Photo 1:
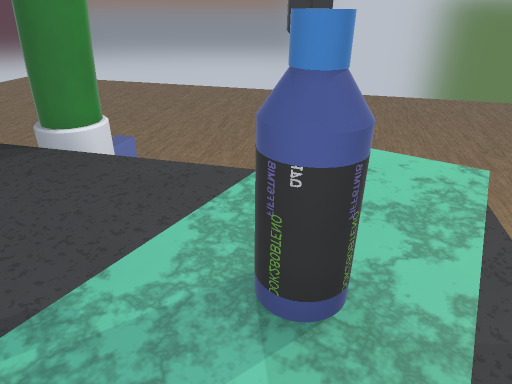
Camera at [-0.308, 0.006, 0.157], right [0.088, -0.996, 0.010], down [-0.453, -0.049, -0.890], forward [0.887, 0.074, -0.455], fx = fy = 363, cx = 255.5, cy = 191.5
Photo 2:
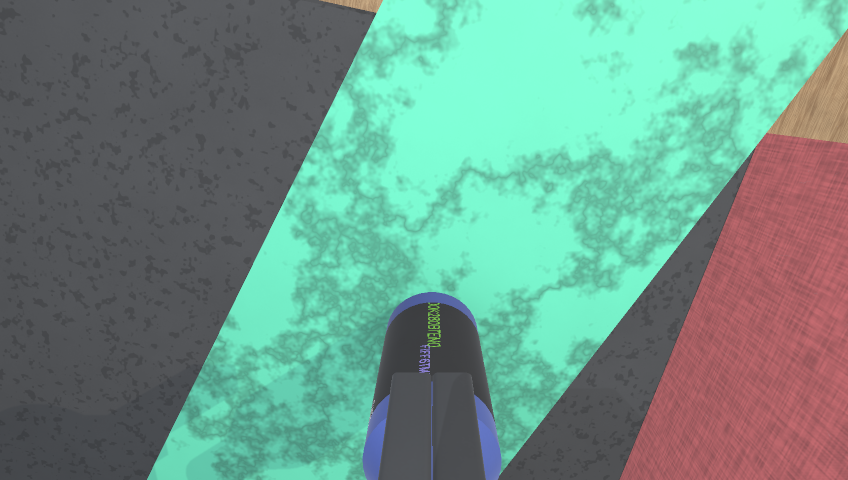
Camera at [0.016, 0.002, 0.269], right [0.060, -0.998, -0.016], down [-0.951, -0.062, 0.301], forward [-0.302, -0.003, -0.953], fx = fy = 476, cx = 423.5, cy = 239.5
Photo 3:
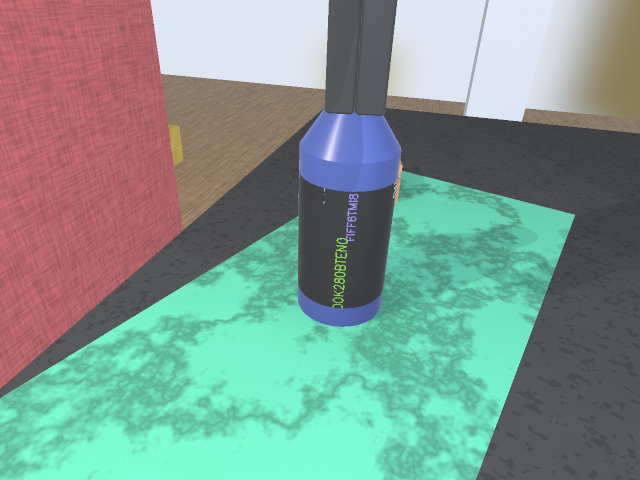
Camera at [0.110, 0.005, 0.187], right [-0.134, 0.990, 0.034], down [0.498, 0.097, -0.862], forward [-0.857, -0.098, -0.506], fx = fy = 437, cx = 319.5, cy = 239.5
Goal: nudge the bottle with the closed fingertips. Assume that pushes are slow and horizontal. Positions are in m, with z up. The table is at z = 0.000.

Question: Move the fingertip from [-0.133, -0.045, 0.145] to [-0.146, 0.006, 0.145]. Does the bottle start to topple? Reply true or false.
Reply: true
